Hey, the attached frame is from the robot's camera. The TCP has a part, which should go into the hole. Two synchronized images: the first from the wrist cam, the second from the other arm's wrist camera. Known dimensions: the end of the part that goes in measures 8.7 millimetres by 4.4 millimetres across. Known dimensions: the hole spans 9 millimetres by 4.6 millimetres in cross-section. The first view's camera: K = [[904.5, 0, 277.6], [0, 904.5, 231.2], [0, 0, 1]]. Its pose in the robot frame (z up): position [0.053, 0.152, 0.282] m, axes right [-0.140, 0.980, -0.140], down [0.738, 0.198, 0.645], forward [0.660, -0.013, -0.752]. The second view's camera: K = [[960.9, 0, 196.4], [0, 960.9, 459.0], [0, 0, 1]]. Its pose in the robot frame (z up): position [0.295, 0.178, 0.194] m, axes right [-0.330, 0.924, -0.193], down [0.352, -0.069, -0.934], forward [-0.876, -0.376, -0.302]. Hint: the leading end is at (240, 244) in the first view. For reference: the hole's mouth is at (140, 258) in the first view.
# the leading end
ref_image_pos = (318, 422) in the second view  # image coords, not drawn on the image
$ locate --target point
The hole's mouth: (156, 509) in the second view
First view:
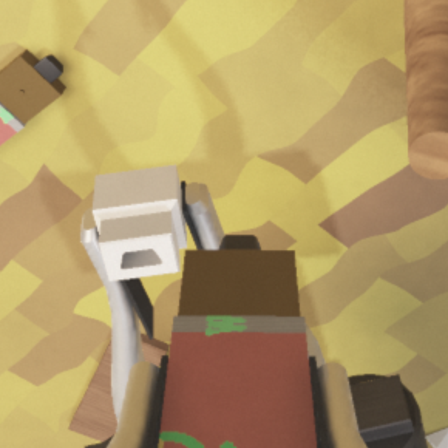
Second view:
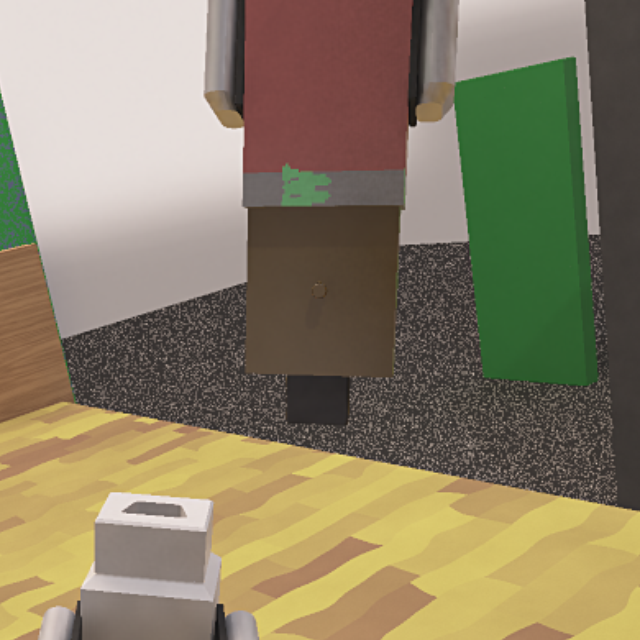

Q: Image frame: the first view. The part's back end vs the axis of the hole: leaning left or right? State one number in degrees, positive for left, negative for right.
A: 4
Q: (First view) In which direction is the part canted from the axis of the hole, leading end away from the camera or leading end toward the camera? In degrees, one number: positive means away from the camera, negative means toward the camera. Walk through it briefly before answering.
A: If it were straight, the part would be seen about 40° from end-on
It's seen about 32° from end-on
Its back end leans 40 - 32 = 8° toward the camera, so its leading end points away from the camera
=> 8
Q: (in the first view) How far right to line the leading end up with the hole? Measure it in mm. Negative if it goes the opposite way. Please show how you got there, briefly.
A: Leading end at (240, 244), hole at (140, 258)
Gap along the axis ≈ 11.2 mm
Pushed straight in, it lands at (236, 208)
Its miss has a component of 98.0 px right
Scale that way ≈ 4.94 px/mm
Offset = 98.0 / 4.94 = 19.8 mm
=> -19.8
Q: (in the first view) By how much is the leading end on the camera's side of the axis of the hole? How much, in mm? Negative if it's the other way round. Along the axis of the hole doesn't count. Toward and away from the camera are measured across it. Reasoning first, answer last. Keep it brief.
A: The first view: leading end at (240, 244), hole at (140, 258)
The second view: leading end at (318, 422), hole at (156, 509)
Let g be the gap along the axis, d the offset away from the first view's camera, and s the offset to the right in the first view
s ≈ 19.8 mm
In the first view it looks -3.1 mm out along the axis: 0.65 g + 0.75 d - 0.06 s = -3.1
In the second view it looks 12.9 mm out along the axis: 0.92 g - 0.37 d - 0.1 s = 12.9
Solving: g = 11.2 mm, d = -12.3 mm
=> 12.3
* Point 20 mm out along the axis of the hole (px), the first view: (138, 327)
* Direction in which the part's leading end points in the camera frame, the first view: [-0.03, -0.51, 0.86]
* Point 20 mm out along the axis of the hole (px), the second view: (161, 366)
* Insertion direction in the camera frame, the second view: [-0.05, 0.94, 0.33]
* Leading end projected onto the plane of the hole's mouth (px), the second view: (311, 496)
